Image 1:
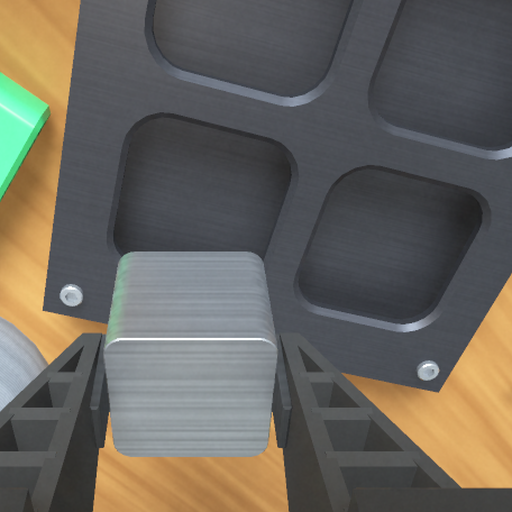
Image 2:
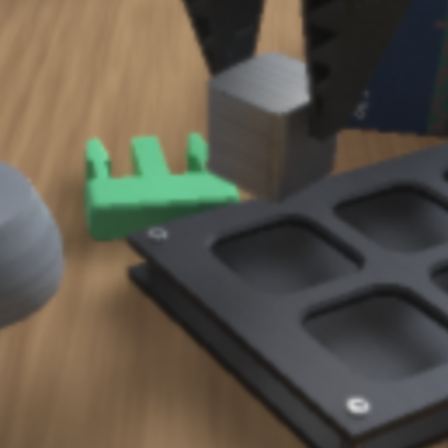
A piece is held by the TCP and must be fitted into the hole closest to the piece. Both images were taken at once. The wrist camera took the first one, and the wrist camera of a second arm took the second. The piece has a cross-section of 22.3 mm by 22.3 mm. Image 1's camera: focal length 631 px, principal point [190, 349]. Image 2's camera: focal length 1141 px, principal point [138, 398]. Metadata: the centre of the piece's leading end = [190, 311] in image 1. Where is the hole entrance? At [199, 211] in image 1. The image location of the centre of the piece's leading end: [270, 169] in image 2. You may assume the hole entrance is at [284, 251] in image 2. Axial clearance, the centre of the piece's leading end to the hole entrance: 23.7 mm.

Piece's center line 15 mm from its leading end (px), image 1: [190, 372]
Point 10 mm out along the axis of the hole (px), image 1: [199, 234]
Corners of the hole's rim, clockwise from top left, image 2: [199, 239], [297, 210], [372, 264], [270, 298]
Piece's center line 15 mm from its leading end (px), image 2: [273, 107]
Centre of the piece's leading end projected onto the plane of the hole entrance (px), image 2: [262, 260]
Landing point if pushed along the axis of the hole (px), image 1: [192, 245]
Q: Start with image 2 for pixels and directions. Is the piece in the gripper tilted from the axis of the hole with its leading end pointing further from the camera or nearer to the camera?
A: Further
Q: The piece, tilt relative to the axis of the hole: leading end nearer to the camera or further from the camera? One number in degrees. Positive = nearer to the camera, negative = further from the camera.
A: -3
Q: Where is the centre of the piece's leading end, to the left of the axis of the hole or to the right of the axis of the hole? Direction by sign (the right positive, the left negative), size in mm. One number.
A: -5.2
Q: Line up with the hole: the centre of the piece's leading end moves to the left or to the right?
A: Right
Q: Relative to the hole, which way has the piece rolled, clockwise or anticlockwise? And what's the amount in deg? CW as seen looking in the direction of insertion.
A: 14° anticlockwise
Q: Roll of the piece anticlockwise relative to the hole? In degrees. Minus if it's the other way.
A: 14
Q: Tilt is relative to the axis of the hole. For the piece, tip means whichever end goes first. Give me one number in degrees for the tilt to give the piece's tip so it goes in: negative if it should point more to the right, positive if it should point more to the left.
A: +2°
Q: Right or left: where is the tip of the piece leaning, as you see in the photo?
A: right
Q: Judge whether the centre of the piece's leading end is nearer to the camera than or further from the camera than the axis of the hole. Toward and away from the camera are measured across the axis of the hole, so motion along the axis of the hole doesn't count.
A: Nearer
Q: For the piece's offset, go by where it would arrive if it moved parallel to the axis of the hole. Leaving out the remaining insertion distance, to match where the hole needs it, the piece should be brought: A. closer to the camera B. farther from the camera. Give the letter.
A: B
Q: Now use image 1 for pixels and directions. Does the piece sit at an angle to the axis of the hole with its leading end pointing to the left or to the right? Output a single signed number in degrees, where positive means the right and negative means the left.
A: -1
